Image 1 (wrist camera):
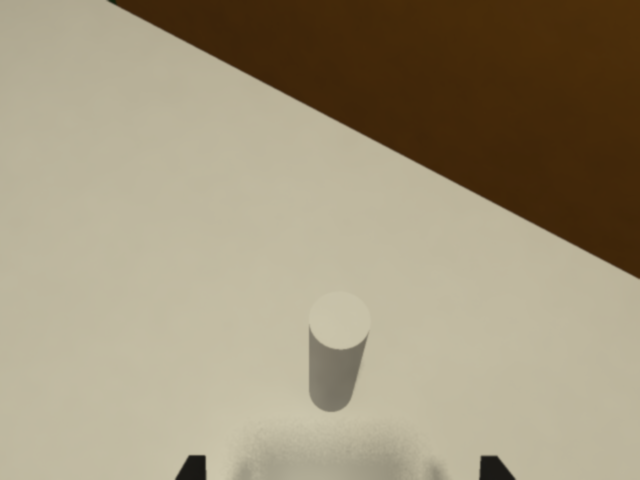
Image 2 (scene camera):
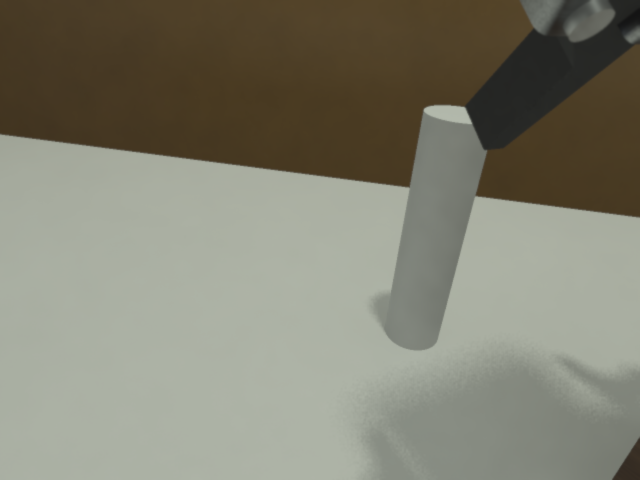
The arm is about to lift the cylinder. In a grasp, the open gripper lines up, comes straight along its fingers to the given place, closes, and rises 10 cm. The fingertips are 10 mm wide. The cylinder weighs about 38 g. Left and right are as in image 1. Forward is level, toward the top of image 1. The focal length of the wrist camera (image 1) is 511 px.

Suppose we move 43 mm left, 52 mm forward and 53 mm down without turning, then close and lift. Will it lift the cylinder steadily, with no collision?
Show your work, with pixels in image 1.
Open fingertips: (141, 359) and (328, 360)
Their height above the table: 57 mm
Way in: a finger hits the cylinder at (338, 367).
Answer: No
